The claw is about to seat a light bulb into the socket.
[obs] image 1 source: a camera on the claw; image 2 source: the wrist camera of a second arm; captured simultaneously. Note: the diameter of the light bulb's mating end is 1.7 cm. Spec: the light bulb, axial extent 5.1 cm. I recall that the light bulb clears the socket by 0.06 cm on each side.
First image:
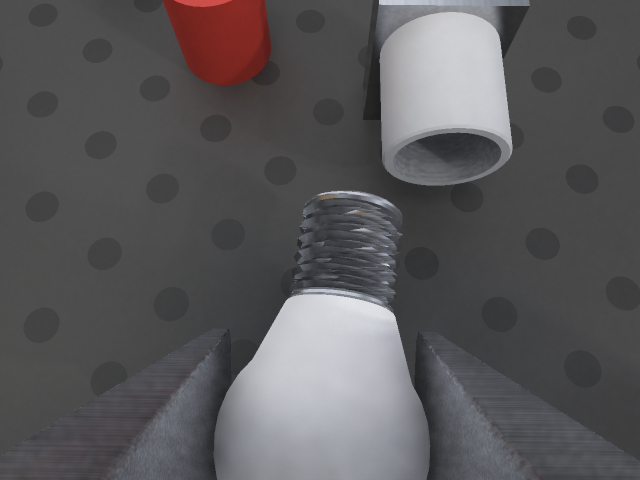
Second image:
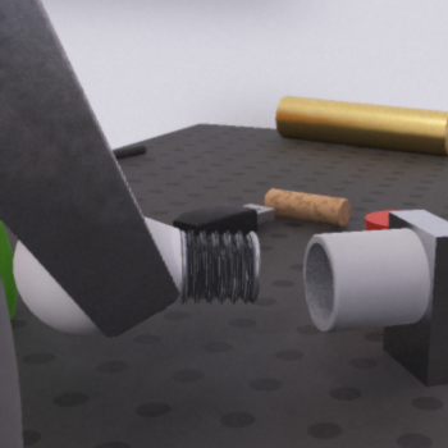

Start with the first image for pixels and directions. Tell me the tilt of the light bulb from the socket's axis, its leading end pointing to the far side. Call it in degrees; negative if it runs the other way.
4
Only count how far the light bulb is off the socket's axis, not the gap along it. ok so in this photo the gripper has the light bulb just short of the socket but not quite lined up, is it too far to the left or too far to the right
too far to the left
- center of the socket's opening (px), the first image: (445, 159)
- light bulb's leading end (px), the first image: (353, 211)
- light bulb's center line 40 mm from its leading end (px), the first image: (317, 472)
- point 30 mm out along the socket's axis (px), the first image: (458, 335)
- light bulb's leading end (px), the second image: (255, 267)
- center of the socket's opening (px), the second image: (319, 283)
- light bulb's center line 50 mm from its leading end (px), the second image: (18, 266)
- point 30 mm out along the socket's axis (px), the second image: (180, 296)
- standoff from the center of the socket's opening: 9.8 mm
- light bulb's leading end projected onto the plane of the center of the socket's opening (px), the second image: (295, 264)
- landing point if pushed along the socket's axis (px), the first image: (353, 158)
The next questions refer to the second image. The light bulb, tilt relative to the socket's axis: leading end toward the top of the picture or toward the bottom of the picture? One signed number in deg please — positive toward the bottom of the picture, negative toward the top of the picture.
5
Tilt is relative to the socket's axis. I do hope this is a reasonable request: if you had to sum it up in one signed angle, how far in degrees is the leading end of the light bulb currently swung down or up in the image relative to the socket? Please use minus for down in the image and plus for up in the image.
-5°
